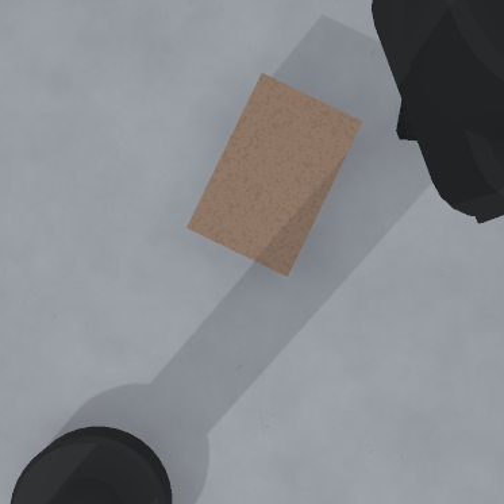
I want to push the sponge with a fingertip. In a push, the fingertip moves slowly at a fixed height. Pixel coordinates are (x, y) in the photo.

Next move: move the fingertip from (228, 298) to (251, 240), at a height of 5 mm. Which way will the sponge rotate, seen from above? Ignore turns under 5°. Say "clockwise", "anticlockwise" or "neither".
neither
